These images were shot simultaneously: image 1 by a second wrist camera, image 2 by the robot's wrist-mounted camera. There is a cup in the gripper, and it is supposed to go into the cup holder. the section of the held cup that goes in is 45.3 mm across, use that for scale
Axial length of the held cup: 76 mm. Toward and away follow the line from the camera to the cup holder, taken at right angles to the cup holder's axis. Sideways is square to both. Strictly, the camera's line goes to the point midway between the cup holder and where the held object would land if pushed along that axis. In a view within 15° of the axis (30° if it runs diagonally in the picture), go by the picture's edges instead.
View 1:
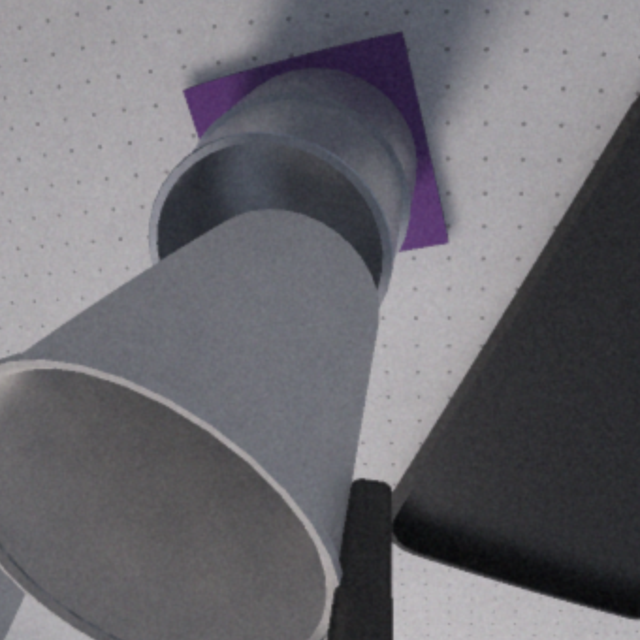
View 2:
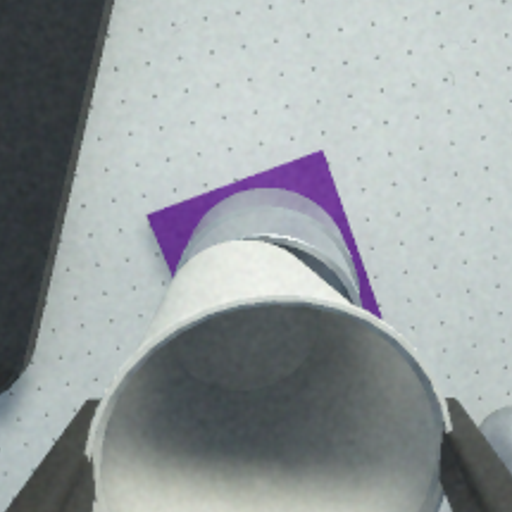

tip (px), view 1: (281,303)
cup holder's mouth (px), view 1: (265,255)
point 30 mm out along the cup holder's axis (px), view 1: (230,322)
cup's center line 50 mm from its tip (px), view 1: (189,443)
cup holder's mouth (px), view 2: (265,332)
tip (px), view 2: (243,318)
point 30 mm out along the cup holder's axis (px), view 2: (263,375)
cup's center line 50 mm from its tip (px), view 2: (260,402)
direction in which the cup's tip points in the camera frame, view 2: [-0.13, -0.26, 0.96]
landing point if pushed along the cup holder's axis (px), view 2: (244,308)
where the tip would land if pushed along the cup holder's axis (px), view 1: (289,286)

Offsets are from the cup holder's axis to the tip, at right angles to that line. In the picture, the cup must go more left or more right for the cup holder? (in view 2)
More right

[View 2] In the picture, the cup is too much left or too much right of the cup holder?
Too much left

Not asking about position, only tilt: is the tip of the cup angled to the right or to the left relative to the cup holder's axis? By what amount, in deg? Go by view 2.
left, 6.5 deg

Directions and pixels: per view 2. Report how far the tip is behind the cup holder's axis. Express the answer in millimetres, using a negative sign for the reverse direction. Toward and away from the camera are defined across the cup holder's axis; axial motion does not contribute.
-7.0

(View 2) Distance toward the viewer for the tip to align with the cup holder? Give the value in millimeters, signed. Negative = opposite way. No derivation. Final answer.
-7.0

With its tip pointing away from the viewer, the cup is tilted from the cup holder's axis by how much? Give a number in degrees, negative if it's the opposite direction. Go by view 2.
-0.2
